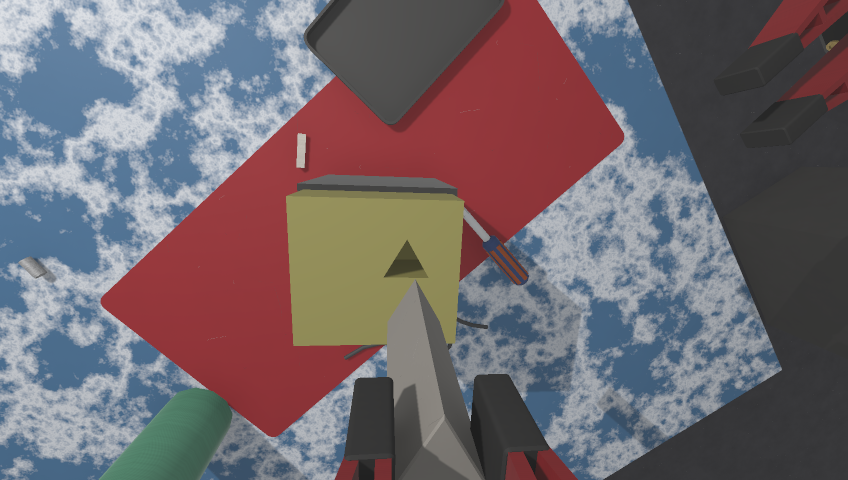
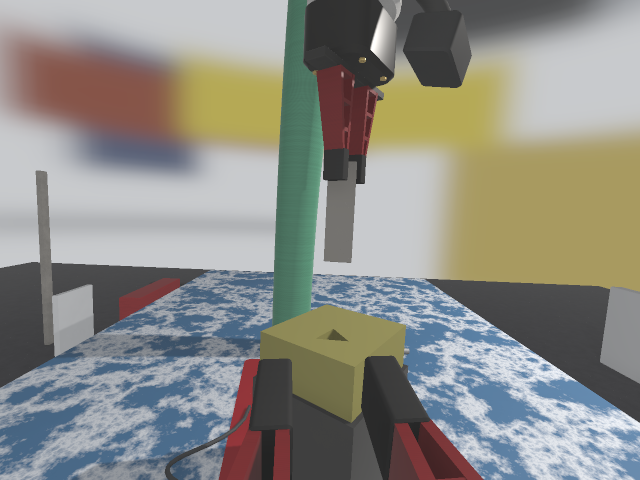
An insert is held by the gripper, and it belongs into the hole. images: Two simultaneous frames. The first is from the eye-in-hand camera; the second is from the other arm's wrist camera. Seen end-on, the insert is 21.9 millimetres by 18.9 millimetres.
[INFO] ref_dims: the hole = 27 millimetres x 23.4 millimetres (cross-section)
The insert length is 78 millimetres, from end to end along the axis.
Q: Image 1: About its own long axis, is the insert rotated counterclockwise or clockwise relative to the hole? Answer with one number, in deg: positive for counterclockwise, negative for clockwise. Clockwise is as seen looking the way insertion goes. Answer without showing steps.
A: 0

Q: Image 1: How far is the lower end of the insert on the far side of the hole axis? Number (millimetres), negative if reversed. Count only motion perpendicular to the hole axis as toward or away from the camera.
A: -1.4

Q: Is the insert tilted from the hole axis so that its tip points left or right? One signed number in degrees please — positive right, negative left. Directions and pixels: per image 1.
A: 0
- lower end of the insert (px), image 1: (414, 307)
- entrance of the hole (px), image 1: (406, 265)
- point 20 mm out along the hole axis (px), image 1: (408, 276)
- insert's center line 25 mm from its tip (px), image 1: (419, 337)
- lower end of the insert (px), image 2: (337, 260)
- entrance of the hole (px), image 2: (332, 336)
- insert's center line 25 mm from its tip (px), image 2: (339, 230)
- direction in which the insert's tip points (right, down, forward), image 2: [-0.05, 0.99, 0.10]
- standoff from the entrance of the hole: 63.3 mm
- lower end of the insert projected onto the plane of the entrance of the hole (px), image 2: (333, 336)
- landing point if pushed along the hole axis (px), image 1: (406, 262)

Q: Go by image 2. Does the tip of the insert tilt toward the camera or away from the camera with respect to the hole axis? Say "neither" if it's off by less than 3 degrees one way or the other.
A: neither

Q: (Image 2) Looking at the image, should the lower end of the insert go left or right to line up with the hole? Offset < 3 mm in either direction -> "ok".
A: ok

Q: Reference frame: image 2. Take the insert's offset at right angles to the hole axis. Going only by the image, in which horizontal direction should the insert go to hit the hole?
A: Leftward

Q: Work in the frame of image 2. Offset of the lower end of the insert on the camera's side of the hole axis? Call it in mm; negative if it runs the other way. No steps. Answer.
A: 0.7

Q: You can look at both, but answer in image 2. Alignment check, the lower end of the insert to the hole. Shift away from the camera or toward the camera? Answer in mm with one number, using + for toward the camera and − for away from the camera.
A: -0.7
